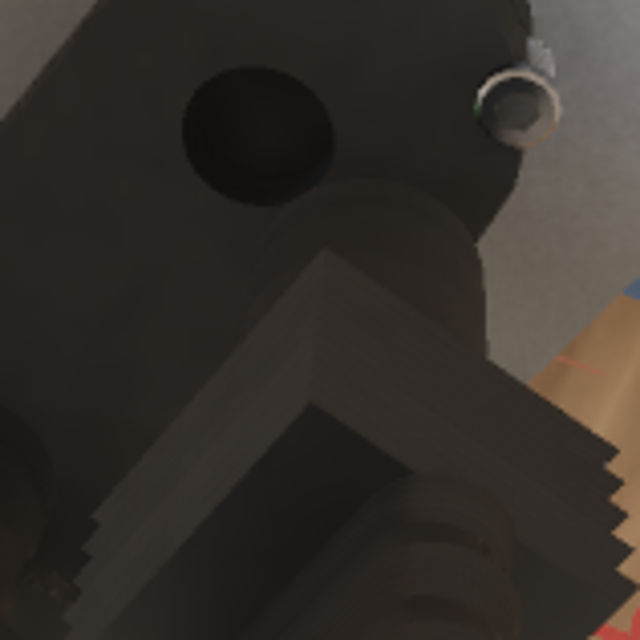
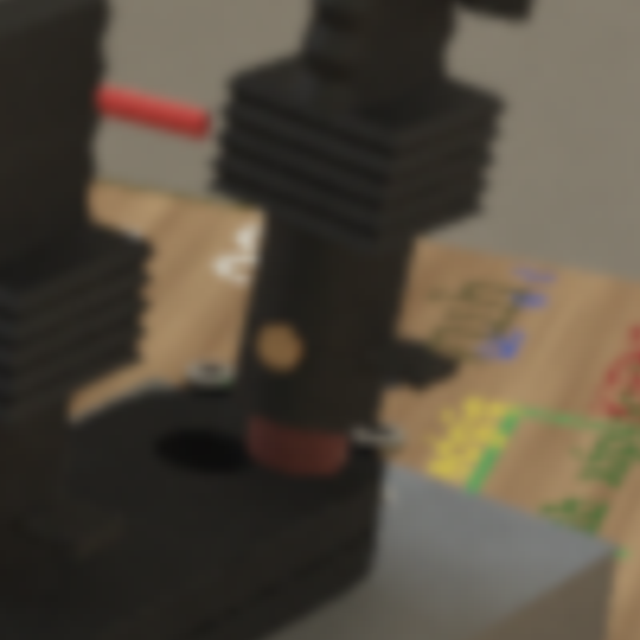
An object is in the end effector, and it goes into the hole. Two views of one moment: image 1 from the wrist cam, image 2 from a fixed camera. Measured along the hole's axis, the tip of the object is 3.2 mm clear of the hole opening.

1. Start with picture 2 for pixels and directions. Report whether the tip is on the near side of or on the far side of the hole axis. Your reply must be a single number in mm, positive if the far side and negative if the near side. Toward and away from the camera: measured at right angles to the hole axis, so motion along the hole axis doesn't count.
-5.4
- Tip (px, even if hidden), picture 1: (370,239)
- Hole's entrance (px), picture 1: (257,137)

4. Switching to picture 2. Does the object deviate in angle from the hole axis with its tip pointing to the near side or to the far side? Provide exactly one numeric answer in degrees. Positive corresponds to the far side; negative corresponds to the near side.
-1
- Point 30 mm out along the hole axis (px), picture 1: (171,351)
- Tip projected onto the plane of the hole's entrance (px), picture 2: (291,480)
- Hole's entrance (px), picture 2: (206,451)
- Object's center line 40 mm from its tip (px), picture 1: (343,589)
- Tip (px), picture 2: (294,454)
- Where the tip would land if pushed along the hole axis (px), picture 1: (375,219)

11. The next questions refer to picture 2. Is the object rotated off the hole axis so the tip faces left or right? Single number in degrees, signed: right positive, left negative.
-5

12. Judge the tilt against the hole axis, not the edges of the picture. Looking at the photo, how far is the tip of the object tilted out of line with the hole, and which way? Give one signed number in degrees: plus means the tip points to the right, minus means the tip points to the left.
-5°
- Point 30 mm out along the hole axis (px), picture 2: (232,202)
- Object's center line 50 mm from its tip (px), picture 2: (380,31)

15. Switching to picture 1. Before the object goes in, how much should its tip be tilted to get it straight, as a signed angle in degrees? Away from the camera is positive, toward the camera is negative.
-2°

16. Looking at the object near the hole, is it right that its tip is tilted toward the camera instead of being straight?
No
